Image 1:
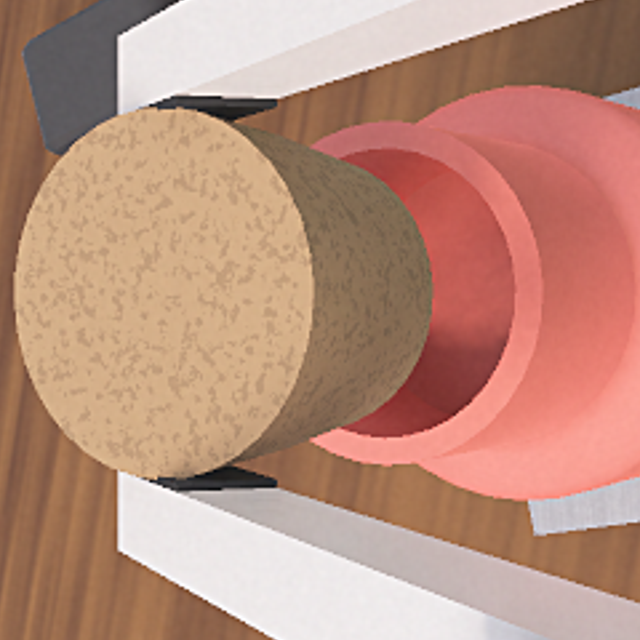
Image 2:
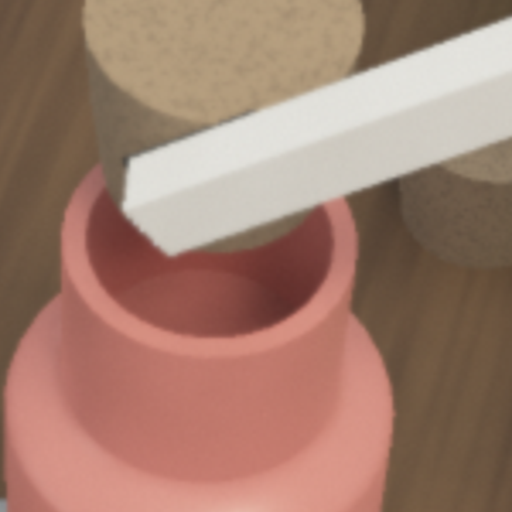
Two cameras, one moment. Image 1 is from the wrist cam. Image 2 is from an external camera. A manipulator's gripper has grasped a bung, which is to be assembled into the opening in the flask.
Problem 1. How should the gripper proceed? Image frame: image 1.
It's lined up and straight, so guide it straight in.
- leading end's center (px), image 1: (309, 293)
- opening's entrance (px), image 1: (378, 293)
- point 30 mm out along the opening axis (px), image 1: (232, 293)
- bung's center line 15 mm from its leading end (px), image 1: (230, 293)
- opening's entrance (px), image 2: (209, 239)
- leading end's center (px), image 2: (214, 164)
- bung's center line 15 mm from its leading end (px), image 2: (219, 87)
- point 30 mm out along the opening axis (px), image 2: (219, 89)
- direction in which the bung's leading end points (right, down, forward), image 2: [-0.03, 0.59, 0.81]
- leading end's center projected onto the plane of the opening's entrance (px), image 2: (209, 239)
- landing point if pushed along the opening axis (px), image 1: (378, 293)
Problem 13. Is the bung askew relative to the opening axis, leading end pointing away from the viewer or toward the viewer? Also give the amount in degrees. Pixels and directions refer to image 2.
0°
